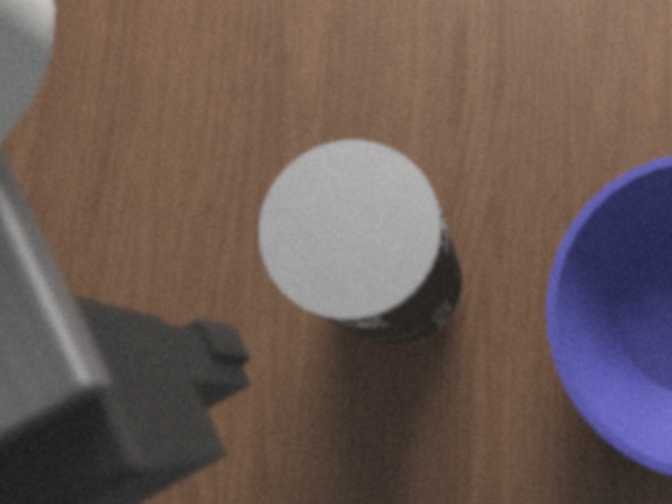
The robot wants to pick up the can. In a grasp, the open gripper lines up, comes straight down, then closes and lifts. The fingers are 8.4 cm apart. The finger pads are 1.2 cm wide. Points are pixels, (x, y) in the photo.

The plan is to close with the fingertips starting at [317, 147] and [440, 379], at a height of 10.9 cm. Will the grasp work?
Yes
